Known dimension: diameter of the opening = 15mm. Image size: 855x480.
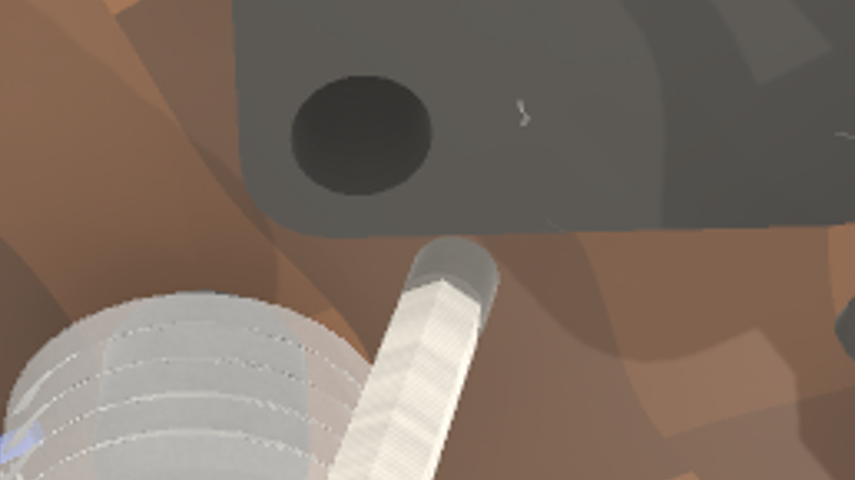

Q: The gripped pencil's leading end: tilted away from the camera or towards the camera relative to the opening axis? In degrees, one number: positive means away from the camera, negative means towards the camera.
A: 9

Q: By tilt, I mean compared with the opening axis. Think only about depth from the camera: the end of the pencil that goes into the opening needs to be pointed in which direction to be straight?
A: Toward the camera

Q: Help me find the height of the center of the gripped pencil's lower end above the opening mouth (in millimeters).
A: 24

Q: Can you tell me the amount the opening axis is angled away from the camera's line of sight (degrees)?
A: 34

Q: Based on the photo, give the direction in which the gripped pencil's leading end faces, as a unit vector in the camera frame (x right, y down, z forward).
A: [0.28, -0.60, 0.75]

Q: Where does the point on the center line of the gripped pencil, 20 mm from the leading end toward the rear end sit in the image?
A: (413, 389)

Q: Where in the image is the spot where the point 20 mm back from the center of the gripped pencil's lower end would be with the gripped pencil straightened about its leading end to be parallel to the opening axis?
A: (477, 415)

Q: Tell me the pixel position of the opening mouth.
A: (361, 137)

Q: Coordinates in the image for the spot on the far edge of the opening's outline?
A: (368, 194)

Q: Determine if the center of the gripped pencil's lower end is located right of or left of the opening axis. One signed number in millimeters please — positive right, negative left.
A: 8

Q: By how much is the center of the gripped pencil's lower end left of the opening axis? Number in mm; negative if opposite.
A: -8

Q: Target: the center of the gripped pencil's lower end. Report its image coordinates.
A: (457, 269)

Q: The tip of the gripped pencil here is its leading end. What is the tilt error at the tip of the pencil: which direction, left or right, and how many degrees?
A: Right, 15°

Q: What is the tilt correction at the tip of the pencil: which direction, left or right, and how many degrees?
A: Left, 15°

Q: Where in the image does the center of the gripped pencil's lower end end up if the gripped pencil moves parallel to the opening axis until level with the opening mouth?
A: (437, 127)

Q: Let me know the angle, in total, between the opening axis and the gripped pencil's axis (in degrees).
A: 17
